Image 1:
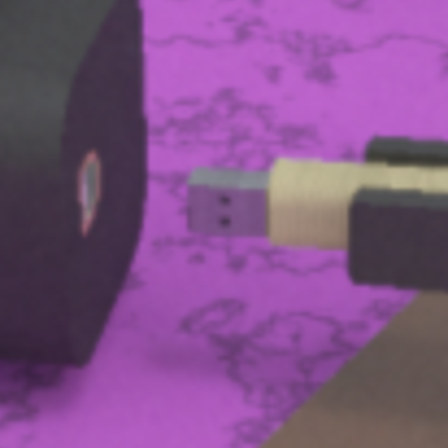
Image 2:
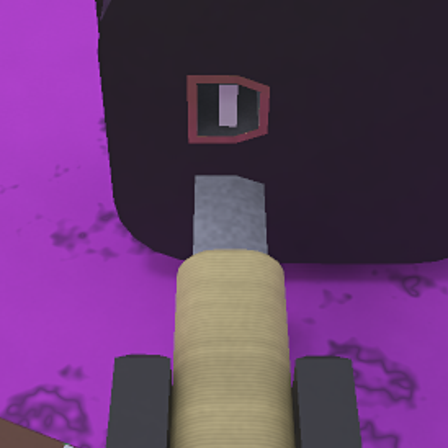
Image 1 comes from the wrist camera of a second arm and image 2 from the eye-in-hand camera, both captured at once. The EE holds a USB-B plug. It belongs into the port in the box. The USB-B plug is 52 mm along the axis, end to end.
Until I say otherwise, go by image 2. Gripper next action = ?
It's lined up and straight, so slide it straight in.
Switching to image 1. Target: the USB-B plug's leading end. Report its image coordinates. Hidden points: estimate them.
(191, 195)
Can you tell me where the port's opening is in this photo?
(89, 188)
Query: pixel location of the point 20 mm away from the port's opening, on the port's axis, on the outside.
(220, 198)
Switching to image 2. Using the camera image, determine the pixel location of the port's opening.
(228, 110)
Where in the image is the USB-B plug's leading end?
(229, 201)
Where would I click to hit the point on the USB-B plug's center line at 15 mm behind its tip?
(230, 309)
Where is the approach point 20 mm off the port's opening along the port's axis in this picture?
(229, 230)
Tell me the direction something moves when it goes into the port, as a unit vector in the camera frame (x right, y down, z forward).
[0.01, -0.72, 0.70]
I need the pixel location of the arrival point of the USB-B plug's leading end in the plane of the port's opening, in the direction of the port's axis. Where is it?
(228, 110)
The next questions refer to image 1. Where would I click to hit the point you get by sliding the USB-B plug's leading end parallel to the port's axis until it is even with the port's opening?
(89, 188)
